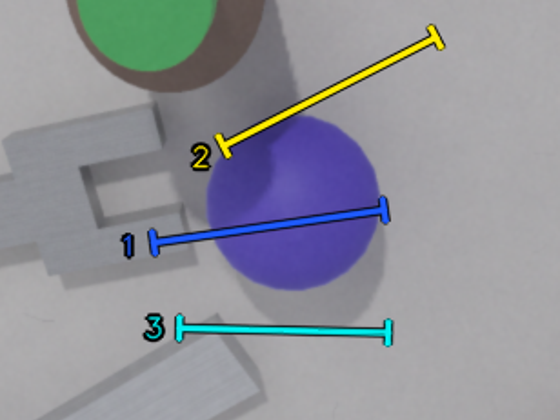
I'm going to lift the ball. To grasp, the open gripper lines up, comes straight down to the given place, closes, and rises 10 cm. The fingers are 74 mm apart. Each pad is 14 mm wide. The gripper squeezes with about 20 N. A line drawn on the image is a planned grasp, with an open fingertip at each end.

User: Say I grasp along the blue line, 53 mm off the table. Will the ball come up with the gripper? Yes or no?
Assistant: No
